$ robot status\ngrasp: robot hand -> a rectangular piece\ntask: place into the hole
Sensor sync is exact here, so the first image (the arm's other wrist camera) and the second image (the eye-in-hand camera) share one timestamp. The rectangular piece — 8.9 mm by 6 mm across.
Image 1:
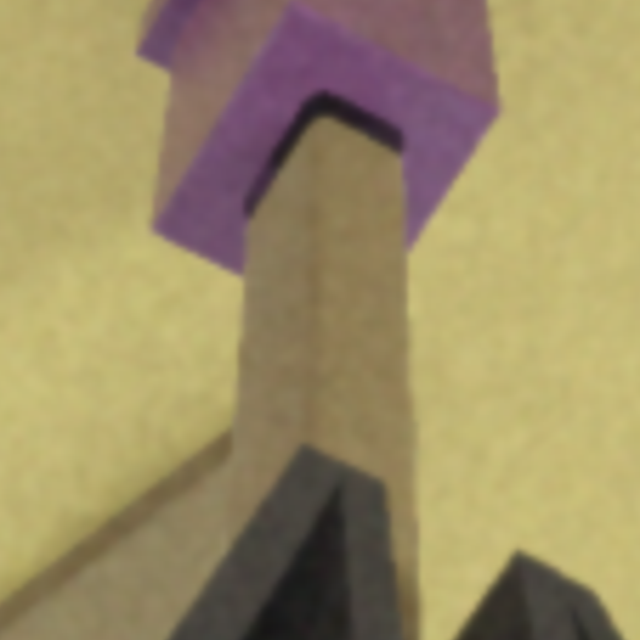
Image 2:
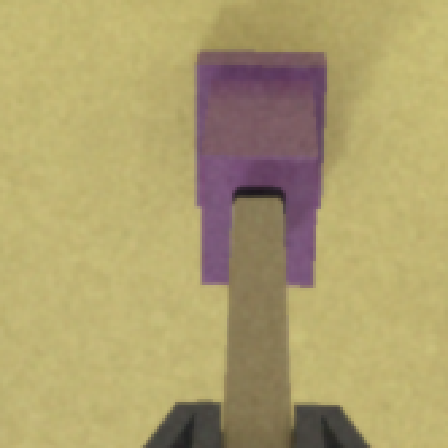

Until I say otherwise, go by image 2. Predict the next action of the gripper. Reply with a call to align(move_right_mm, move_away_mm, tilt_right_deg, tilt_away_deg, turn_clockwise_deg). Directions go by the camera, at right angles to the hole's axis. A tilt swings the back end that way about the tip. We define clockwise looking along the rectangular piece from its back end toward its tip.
align(0.1, 0.1, 0, 0, 0)
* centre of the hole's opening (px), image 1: (323,174)
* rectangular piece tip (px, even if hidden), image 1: (324,195)
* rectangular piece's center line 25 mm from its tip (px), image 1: (321,396)
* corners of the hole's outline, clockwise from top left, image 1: (315,82), (414,135), (331,264), (233,213)
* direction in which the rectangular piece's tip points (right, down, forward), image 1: [0.03, -0.42, 0.91]
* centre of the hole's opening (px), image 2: (258,223)
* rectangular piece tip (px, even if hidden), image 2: (257,231)
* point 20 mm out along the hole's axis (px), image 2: (257,294)
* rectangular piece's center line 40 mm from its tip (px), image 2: (256,397)
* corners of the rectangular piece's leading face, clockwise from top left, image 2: (237,200), (279,200), (277,262), (236,262)
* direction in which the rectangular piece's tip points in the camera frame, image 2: [0.03, -0.42, 0.91]
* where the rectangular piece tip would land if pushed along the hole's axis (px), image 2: (257,223)
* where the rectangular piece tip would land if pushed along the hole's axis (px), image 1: (324,176)

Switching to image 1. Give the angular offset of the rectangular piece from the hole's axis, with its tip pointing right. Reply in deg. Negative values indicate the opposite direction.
0

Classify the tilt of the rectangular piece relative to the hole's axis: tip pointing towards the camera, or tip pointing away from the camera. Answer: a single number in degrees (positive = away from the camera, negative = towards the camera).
0
